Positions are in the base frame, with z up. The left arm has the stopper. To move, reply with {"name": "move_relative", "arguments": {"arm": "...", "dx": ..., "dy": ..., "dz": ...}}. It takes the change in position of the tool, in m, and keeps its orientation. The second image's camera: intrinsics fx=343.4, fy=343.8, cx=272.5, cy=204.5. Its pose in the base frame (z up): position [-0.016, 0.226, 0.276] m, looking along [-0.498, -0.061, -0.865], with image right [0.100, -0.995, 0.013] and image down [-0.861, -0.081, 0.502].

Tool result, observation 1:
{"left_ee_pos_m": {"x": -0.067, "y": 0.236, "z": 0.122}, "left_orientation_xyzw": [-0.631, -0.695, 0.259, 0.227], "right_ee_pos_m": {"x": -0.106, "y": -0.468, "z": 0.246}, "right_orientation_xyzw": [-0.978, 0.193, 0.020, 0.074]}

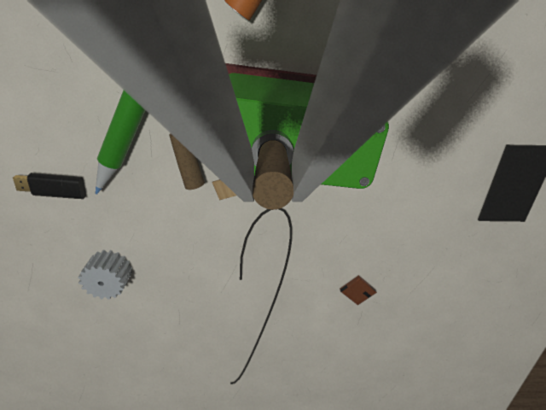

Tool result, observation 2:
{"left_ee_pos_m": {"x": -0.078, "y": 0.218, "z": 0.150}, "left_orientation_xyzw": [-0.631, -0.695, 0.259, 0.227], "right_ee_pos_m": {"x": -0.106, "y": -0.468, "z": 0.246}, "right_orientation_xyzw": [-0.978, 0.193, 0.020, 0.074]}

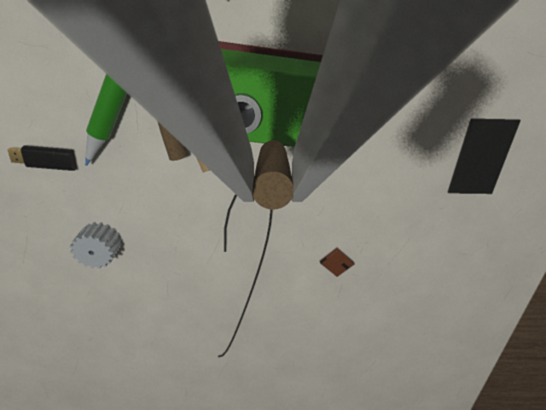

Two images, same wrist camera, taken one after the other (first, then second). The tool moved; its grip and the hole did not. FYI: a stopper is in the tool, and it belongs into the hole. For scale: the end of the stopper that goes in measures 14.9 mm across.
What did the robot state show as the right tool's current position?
{"x": -0.106, "y": -0.468, "z": 0.246}

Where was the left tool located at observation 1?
{"x": -0.067, "y": 0.236, "z": 0.122}

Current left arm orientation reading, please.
[-0.631, -0.695, 0.259, 0.227]
